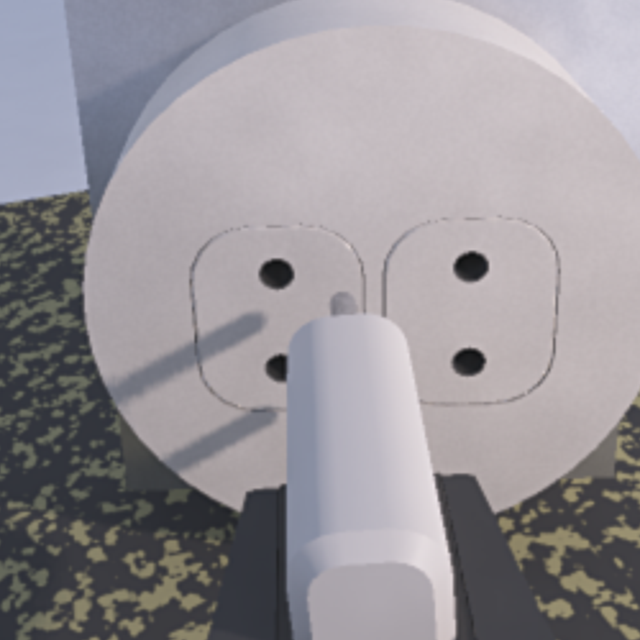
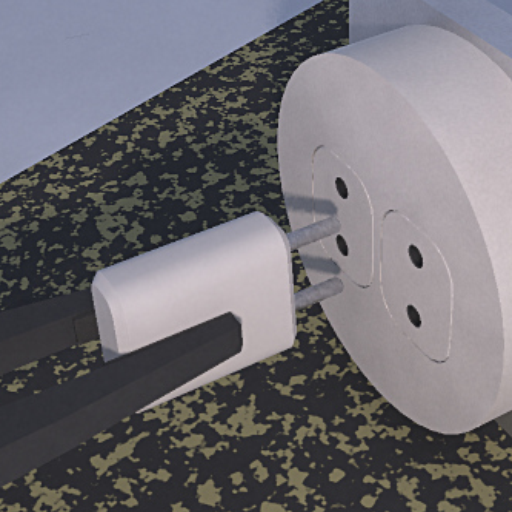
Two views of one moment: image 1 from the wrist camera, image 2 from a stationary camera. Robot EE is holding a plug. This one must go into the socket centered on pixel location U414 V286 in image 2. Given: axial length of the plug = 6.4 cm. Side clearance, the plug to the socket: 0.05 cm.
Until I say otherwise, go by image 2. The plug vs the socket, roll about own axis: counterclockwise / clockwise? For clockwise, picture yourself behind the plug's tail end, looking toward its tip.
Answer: counterclockwise

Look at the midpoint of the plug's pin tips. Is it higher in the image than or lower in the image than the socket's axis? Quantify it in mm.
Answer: higher, 14.7 mm

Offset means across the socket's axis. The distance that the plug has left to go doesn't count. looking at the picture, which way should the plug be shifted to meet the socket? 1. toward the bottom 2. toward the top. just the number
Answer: 1

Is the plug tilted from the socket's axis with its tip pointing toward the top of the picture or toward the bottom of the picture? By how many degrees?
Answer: 0 degrees

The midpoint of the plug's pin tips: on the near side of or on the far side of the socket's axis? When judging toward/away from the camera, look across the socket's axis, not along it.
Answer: far side

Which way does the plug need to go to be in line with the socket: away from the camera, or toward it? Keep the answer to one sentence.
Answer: It needs to go toward the camera.
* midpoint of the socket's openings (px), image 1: (469, 315)
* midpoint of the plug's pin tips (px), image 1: (347, 351)
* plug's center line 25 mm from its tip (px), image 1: (356, 448)
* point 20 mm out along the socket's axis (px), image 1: (491, 383)
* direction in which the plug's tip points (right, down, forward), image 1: [0.02, -0.37, 0.93]
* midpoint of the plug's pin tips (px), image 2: (338, 254)
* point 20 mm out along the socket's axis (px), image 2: (345, 316)
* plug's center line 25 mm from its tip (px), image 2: (253, 288)
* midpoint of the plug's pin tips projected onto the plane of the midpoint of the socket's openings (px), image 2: (365, 243)
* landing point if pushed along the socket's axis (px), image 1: (344, 325)
